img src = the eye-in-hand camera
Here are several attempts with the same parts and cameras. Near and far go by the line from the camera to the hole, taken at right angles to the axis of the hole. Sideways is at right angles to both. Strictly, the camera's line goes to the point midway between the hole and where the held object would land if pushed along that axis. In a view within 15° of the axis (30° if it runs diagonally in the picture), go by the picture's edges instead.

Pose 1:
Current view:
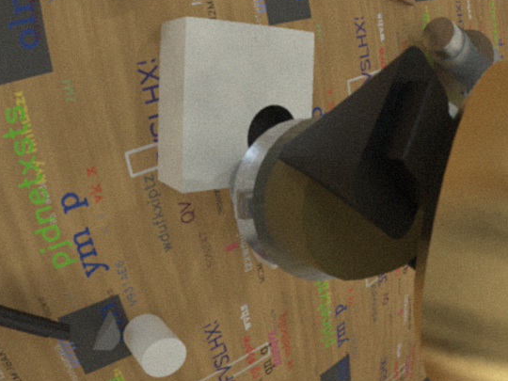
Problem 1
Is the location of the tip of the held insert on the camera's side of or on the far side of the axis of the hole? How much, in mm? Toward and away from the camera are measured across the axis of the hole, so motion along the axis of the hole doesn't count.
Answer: 6.7 mm to the camera's side
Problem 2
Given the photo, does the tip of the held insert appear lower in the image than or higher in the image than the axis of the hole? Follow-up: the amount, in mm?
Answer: 25.1 mm lower
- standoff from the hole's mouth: 6.8 mm

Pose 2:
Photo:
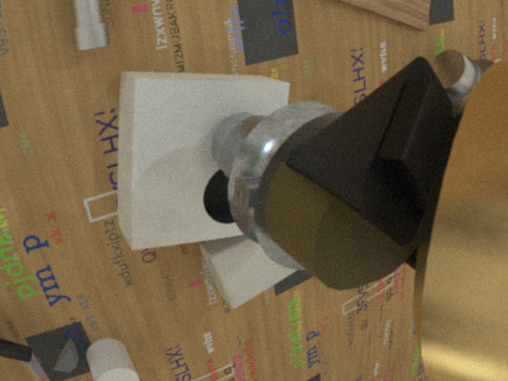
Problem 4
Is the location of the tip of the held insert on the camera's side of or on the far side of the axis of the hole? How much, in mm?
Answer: 15.1 mm to the camera's side
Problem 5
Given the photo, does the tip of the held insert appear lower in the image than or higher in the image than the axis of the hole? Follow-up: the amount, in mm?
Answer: 21.8 mm higher
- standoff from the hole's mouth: 2.8 mm

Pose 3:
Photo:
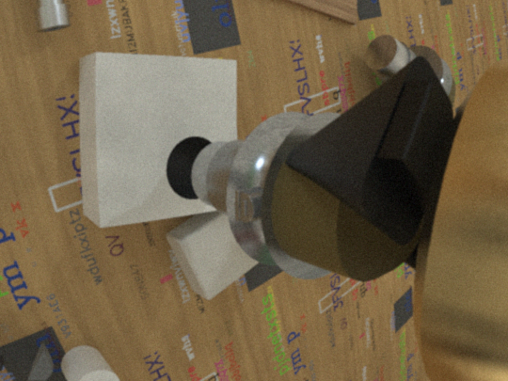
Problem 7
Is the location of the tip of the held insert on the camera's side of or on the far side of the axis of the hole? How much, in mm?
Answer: 0.0 mm
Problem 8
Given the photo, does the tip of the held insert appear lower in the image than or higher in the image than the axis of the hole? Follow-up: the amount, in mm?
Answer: 0.0 mm
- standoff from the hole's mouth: 21.3 mm
